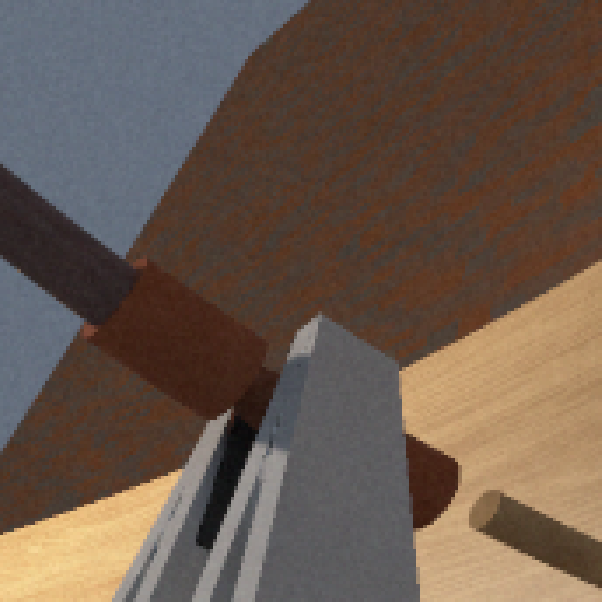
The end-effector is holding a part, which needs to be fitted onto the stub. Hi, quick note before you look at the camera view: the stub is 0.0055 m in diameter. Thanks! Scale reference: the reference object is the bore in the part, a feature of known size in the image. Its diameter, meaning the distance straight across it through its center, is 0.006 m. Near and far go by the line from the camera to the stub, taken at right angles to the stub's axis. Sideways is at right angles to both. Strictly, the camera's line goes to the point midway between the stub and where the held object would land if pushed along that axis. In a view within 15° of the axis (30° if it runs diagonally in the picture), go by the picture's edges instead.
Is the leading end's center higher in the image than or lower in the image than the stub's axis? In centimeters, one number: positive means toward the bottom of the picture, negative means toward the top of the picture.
0.14
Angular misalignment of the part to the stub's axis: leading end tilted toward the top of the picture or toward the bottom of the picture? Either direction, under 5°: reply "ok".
ok
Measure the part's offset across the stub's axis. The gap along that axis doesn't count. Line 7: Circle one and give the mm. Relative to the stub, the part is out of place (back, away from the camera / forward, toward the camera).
Forward, toward the camera, 1.7 mm
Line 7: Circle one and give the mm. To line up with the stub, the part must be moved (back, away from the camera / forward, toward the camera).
Back, away from the camera, 1.7 mm
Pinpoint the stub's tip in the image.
[484, 509]
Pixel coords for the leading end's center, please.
[432, 495]
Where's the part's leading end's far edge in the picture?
[415, 485]
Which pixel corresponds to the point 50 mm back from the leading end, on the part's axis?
[44, 244]
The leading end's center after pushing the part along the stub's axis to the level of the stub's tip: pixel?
[484, 522]
